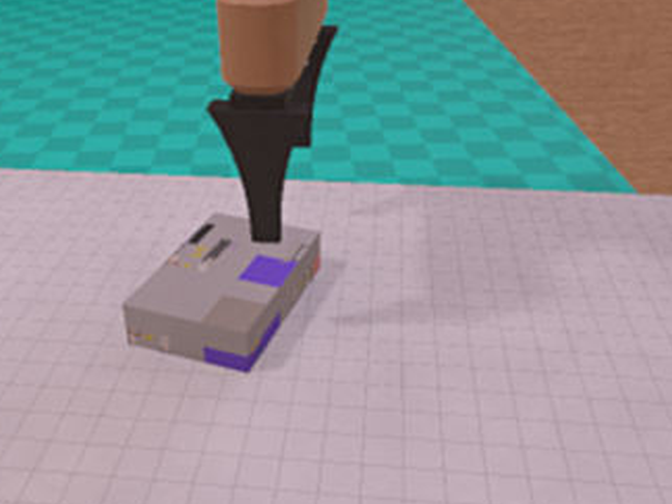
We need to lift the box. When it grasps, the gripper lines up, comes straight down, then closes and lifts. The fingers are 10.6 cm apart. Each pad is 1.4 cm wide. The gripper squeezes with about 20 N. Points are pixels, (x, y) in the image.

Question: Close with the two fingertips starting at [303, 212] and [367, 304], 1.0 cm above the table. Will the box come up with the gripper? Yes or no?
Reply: No
